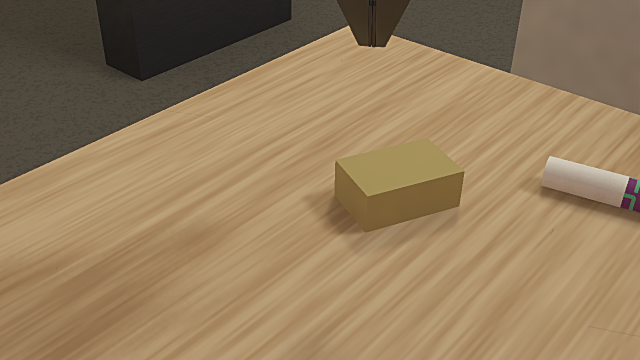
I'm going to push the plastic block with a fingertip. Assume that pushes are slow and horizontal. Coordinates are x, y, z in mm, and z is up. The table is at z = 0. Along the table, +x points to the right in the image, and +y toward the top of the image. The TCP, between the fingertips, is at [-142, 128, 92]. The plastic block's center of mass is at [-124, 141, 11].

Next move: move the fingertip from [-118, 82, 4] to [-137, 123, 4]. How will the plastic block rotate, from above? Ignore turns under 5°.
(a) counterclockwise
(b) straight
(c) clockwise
c
